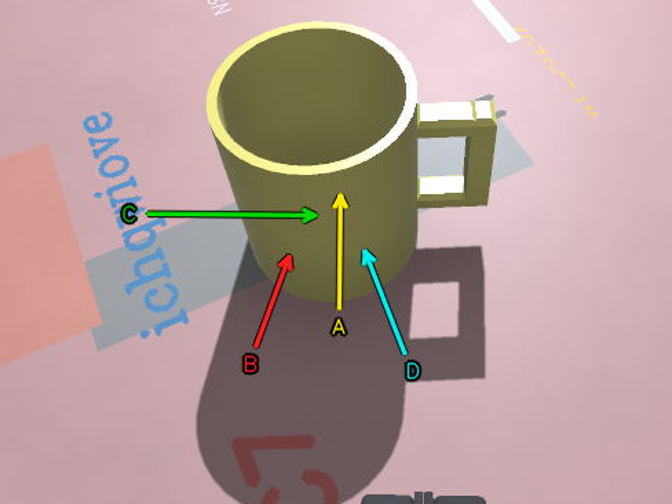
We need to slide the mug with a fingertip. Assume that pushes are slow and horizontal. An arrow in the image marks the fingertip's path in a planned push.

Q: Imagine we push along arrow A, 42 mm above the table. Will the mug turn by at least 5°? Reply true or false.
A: false
